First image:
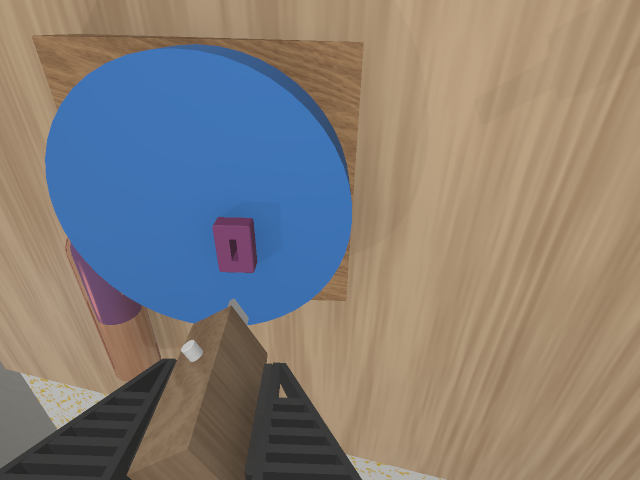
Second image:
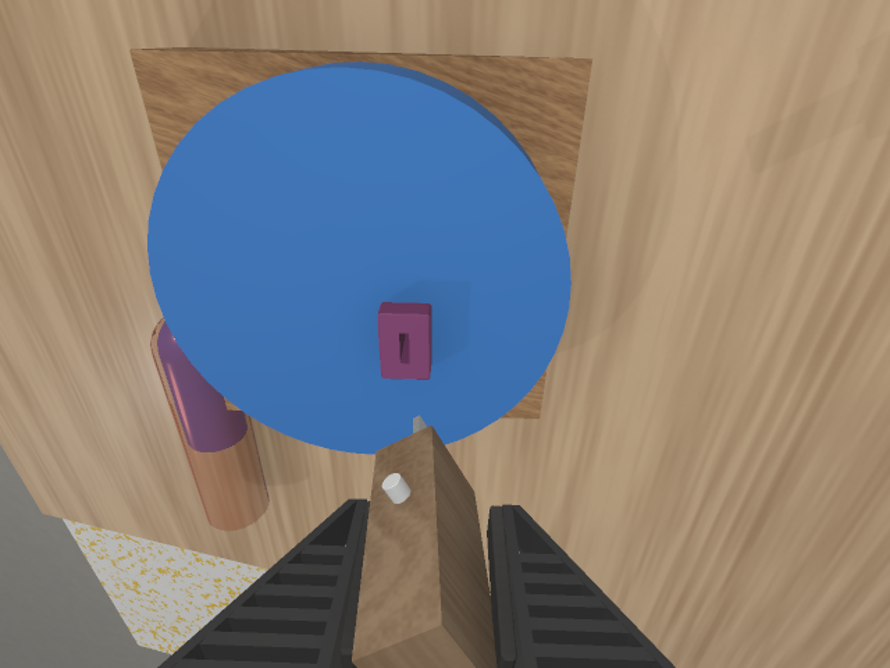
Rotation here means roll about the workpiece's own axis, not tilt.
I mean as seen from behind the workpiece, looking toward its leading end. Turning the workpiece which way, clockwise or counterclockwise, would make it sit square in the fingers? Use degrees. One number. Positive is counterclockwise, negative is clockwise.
-29.9
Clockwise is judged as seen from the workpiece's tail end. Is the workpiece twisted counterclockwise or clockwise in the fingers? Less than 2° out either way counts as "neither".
Counterclockwise
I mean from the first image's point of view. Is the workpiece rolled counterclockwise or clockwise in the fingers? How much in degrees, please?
Counterclockwise, 29.9°
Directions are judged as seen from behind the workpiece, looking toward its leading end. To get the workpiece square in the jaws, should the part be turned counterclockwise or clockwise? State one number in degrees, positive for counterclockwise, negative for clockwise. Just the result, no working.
-29.9
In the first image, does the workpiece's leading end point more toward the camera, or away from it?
Away
